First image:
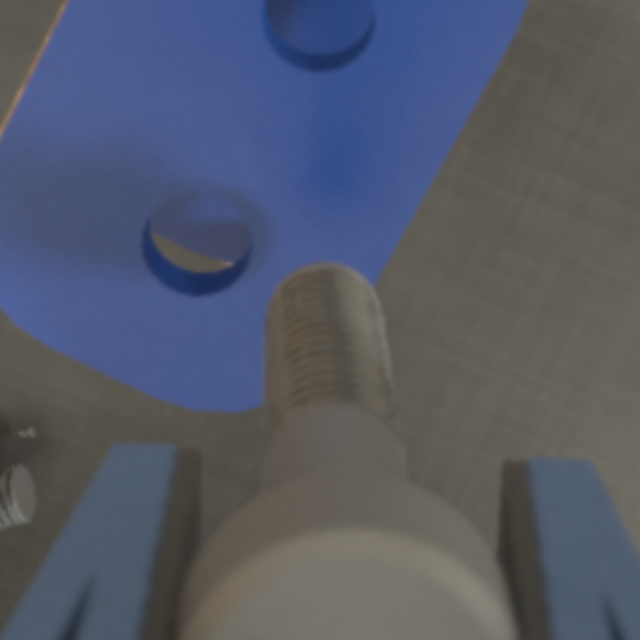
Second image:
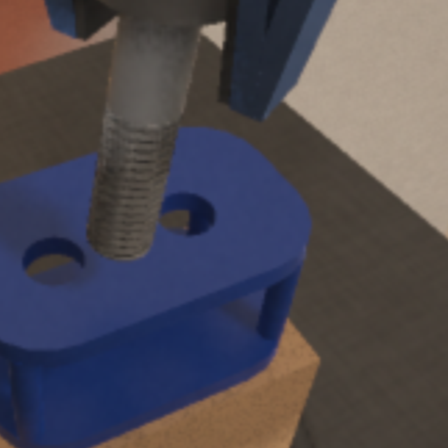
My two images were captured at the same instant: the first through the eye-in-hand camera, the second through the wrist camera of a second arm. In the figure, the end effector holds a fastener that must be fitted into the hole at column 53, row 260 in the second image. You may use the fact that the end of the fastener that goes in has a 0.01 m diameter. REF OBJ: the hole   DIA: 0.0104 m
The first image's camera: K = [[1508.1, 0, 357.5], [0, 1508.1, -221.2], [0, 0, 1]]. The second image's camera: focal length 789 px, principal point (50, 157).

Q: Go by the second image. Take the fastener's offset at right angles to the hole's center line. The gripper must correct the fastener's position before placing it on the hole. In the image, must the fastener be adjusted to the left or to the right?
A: To the left
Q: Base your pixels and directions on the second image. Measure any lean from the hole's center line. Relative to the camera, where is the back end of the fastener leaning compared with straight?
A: Away from the camera
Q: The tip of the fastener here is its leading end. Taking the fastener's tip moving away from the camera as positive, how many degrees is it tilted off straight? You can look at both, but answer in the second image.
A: -2°
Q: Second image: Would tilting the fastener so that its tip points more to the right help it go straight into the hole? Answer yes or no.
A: yes
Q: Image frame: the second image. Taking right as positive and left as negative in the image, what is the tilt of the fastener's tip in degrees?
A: -6°
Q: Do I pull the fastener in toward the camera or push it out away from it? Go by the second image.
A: Push it out away from the camera, 7 mm.
